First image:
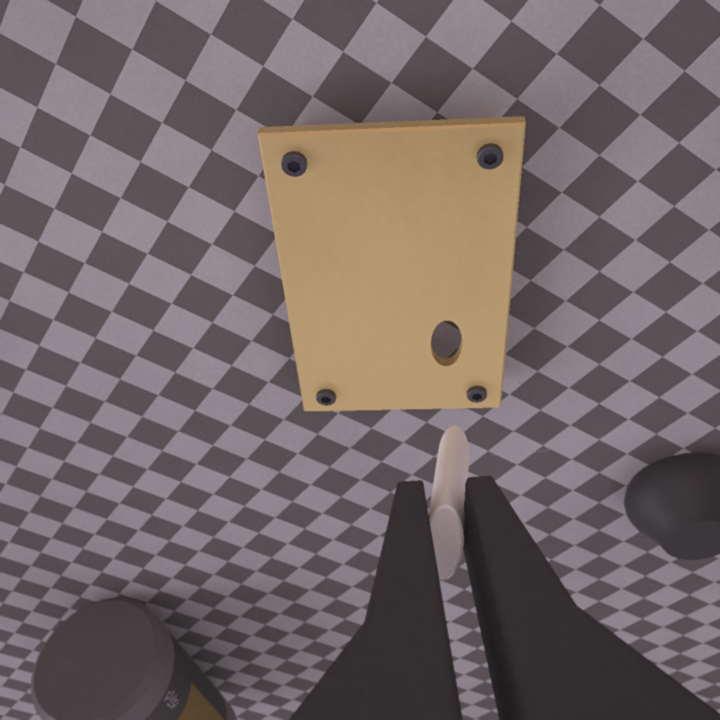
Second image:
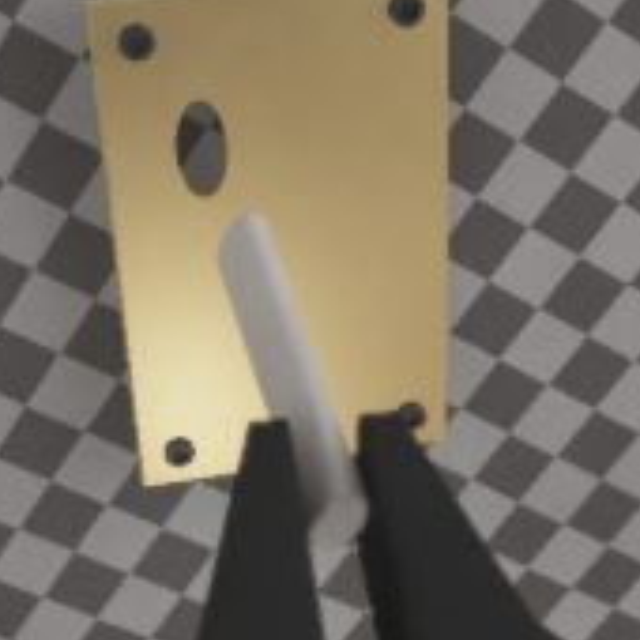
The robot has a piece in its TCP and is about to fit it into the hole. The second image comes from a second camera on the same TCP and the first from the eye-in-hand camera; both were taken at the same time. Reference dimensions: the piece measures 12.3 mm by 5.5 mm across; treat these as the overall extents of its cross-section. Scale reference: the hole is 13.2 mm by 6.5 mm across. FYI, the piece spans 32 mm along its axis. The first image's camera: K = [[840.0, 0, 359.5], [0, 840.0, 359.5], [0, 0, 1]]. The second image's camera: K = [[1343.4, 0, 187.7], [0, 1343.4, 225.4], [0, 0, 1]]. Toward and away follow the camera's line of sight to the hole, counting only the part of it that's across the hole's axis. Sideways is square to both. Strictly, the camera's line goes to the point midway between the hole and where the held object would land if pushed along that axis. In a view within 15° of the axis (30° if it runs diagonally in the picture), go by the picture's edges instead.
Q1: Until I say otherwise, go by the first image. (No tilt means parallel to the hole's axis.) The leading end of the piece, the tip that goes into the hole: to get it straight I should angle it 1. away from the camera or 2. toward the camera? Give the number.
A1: 2
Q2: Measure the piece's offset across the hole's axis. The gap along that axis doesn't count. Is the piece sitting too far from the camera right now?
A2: Yes
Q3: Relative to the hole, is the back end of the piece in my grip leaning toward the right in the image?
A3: No
